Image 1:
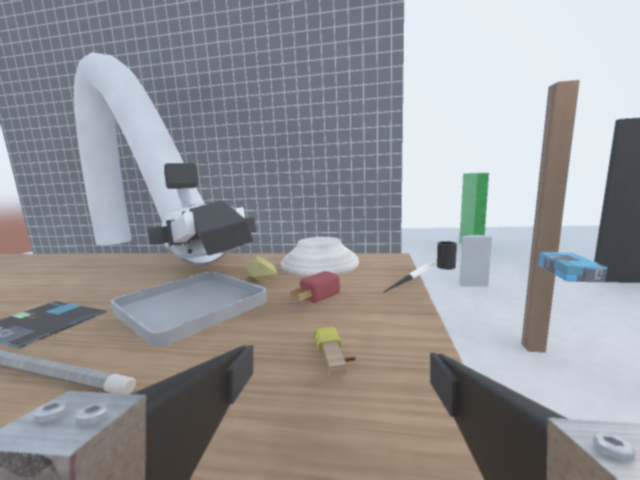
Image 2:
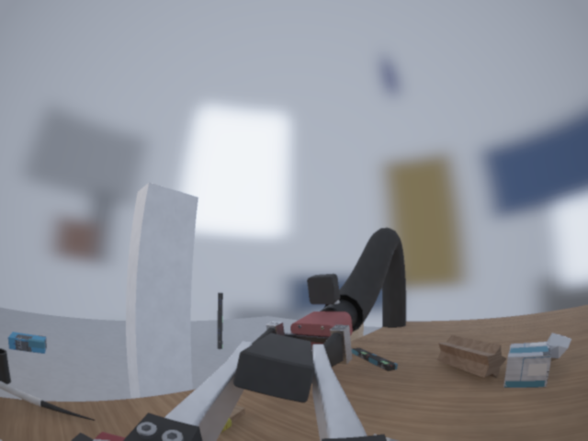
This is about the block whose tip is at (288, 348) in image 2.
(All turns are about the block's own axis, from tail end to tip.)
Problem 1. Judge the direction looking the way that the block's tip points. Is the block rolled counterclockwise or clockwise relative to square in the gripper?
Clockwise
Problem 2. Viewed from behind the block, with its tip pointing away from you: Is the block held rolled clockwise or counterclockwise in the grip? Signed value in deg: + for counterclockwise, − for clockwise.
-11
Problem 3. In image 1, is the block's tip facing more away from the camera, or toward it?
Toward
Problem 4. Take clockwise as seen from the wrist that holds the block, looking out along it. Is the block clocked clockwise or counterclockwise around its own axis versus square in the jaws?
Clockwise
